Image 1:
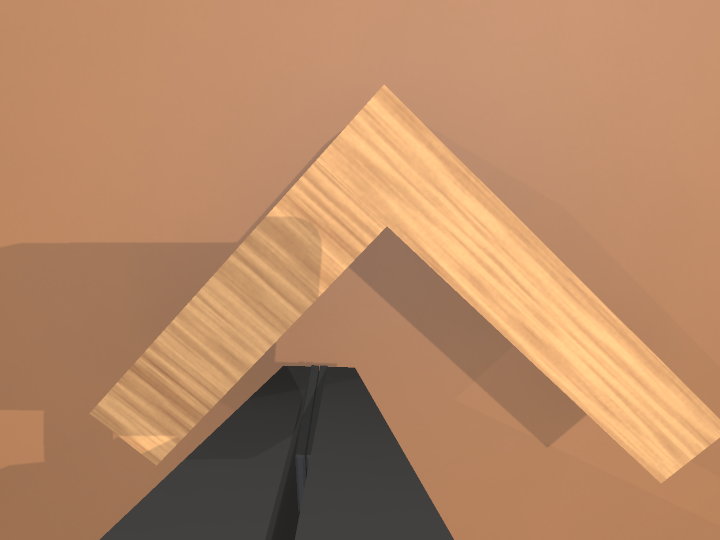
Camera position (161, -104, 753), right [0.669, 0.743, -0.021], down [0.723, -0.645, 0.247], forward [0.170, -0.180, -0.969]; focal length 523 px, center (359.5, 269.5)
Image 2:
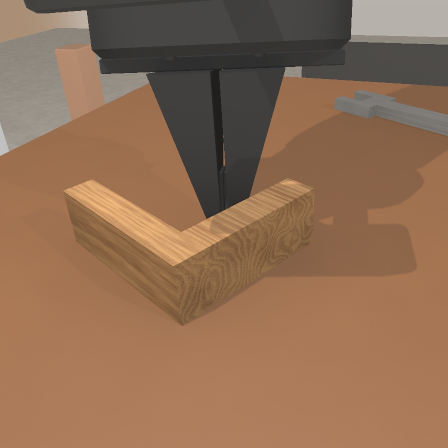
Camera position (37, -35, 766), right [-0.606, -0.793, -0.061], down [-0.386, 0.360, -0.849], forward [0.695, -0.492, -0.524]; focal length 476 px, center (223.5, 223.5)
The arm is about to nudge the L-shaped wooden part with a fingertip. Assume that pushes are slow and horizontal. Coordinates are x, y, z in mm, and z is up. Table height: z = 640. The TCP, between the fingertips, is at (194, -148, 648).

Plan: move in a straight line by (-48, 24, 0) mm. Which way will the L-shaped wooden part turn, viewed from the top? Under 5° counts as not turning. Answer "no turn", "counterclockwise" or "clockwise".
clockwise

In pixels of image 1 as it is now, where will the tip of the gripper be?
(239, 146)

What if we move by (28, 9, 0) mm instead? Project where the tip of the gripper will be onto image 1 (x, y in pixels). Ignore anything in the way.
(435, 451)
